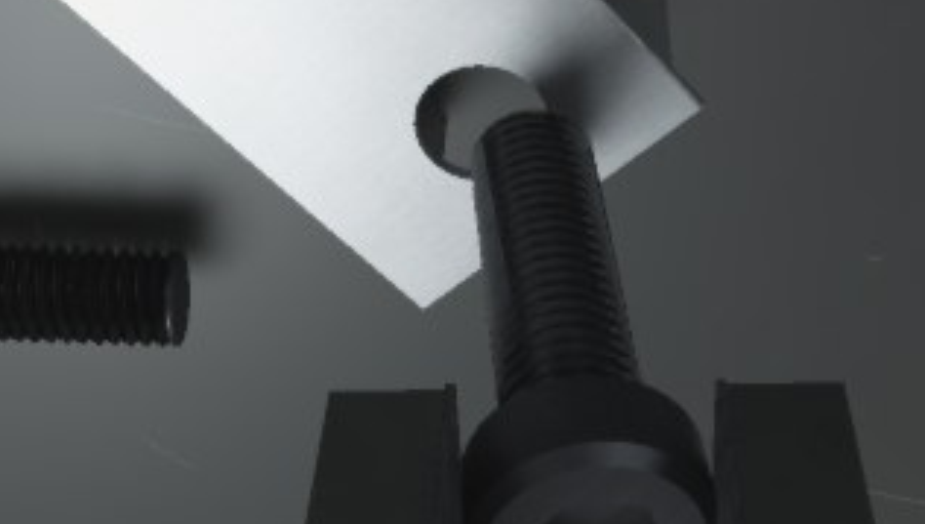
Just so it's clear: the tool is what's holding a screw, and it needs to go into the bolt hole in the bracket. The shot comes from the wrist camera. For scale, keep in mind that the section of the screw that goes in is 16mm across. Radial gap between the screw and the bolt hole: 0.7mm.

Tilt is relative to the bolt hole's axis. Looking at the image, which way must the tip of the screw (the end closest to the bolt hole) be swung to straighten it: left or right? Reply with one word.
right

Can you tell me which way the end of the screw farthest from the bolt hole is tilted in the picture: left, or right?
Right

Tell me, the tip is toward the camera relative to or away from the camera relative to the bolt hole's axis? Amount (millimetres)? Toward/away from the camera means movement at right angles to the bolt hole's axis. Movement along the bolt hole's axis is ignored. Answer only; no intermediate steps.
away, 2 mm

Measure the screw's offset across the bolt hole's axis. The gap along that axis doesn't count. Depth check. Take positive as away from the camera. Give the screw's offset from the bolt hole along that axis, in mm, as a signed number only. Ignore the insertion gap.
+2

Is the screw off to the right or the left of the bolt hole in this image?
The right

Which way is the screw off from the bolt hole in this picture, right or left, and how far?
Right, 7 mm

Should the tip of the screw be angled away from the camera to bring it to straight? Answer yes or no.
no

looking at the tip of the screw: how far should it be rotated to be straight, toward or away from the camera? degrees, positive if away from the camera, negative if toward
-2°
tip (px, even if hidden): x=532, y=161
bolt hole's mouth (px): x=481, y=124
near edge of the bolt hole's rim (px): x=483, y=65
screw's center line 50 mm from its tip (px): x=572, y=410
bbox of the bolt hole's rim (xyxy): [413, 65, 548, 181]
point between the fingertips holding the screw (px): x=587, y=475
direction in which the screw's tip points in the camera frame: [-0.09, -0.64, 0.76]
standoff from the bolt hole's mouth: 5 mm
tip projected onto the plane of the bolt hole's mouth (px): x=532, y=139
